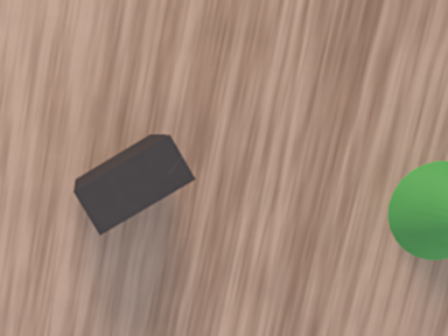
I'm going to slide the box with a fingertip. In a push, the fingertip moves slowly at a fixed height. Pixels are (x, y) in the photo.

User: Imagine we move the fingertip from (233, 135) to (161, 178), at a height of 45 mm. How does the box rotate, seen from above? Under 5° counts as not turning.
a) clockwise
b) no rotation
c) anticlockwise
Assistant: a
